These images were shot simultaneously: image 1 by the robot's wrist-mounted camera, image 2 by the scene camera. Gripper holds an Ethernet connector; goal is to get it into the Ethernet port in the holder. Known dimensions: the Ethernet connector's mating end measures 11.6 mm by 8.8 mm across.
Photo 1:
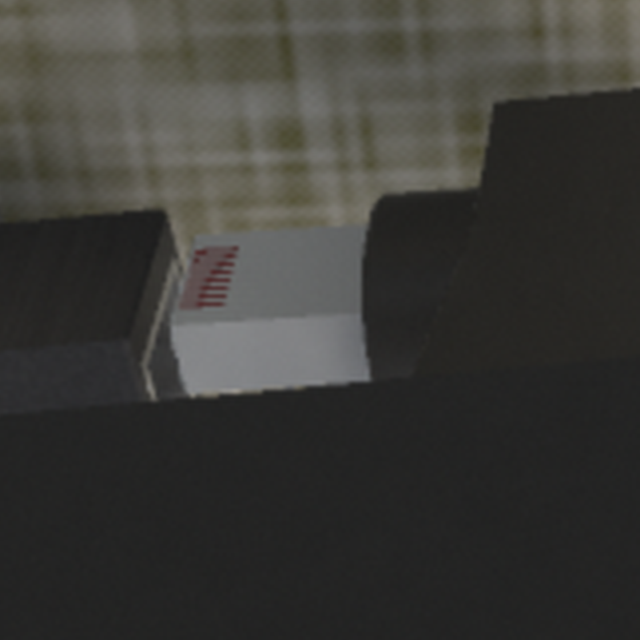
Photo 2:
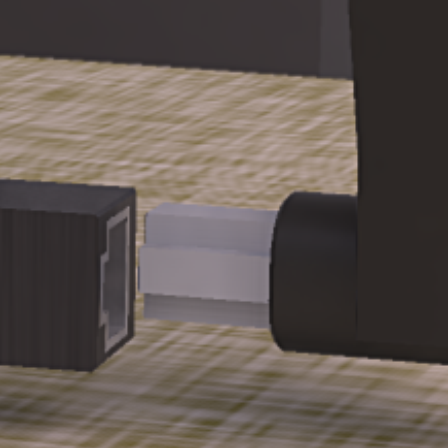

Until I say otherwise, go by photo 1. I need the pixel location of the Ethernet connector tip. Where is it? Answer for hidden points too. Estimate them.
(188, 313)
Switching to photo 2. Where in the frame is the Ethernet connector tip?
(152, 259)
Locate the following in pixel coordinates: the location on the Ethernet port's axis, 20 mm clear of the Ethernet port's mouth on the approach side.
(297, 291)
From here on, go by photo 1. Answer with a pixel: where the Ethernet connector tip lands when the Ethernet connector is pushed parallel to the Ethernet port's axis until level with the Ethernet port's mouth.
(154, 316)
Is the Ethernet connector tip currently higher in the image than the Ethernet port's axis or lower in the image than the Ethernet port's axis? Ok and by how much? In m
0.0030 m higher
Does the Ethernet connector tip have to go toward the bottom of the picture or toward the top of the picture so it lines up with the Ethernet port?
down
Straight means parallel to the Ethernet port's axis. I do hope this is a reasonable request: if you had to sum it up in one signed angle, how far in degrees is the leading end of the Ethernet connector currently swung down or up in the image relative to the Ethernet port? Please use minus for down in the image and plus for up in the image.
+1.6°
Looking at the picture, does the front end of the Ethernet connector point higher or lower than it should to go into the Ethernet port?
higher
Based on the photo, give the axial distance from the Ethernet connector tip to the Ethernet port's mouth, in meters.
0.0027
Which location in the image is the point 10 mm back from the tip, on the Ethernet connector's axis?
(315, 304)
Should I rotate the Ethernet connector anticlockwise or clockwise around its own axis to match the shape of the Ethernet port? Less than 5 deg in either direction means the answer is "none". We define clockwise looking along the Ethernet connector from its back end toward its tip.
none
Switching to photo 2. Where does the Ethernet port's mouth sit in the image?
(117, 278)
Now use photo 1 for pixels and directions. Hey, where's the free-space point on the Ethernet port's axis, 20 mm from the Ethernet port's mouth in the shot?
(419, 329)
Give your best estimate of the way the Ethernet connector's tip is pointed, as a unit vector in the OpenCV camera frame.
[-1.00, 0.07, 0.01]
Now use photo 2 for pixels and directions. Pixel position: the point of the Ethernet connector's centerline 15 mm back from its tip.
(285, 270)
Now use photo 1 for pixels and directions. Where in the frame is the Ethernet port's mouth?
(170, 352)
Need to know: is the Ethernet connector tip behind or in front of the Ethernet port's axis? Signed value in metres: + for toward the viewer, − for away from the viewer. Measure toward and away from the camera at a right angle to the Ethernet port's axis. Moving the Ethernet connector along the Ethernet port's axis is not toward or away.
0.0039
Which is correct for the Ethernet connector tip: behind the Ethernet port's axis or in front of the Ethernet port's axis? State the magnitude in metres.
0.0039 m in front
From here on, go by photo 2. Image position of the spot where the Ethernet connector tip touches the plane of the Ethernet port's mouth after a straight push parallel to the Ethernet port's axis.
(128, 258)
